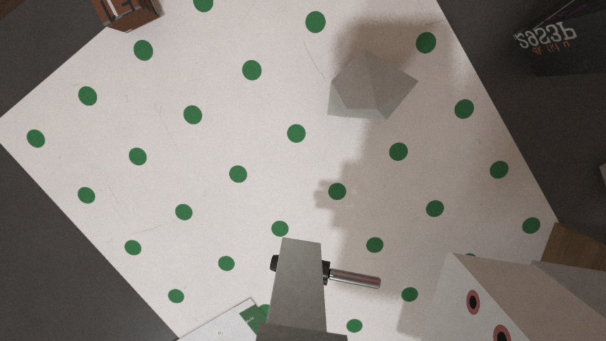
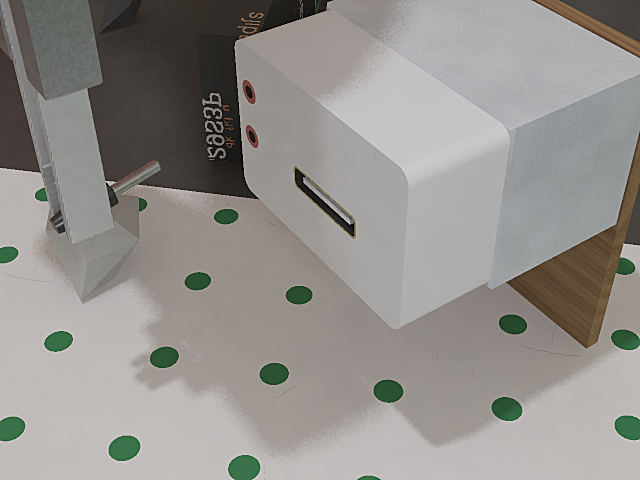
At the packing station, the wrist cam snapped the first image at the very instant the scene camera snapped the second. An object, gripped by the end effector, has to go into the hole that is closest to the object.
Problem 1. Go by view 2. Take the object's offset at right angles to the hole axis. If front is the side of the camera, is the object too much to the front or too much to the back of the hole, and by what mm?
Too much to the back, 1 mm.
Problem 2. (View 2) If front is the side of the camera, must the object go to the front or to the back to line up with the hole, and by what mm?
To the front, 1 mm.
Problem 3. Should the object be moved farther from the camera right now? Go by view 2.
No
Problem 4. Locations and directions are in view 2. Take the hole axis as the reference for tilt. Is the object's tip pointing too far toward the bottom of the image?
No
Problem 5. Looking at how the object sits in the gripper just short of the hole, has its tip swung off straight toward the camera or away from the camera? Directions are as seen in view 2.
Its tip has swung 3° toward the camera.
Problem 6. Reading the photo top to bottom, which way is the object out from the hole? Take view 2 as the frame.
Toward the top
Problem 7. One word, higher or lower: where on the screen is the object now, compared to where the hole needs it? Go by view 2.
higher
